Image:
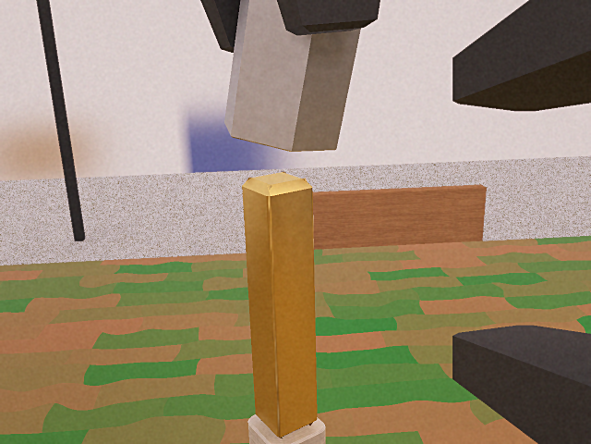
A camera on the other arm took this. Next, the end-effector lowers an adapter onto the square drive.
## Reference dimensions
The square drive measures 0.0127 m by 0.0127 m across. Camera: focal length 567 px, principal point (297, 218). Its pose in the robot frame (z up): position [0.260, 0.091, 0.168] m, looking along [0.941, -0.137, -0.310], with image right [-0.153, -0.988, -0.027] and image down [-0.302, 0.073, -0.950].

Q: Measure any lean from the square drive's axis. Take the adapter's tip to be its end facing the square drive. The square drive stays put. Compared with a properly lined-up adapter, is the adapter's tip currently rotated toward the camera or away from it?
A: The tip is rotated 2° away from the camera.
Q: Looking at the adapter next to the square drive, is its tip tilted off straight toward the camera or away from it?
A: Its tip is tilted off away from the camera.
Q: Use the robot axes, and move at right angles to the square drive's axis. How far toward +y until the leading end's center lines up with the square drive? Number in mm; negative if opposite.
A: 1.3
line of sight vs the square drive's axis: 76 deg
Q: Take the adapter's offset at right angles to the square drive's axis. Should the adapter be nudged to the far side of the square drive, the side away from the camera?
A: No
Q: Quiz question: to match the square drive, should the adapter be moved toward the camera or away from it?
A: Toward it
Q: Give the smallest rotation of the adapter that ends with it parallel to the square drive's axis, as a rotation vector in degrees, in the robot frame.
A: [-11, 3, 0]
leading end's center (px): (278, 136)
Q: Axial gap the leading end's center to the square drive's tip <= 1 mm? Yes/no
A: no
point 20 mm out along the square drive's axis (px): (273, 91)
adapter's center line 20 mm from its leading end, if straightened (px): (275, 48)
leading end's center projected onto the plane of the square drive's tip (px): (280, 174)
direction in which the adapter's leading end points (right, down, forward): [-0.17, 0.93, 0.33]
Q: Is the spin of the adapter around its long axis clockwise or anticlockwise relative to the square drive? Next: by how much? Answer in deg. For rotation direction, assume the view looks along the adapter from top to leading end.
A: anticlockwise, 9 deg
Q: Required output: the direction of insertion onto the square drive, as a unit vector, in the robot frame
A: [0.00, 0.00, -1.00]
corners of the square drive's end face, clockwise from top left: (246, 177), (283, 170), (307, 178), (269, 186)
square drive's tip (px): (276, 178)
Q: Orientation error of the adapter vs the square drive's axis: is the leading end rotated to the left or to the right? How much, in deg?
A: left, 11 deg
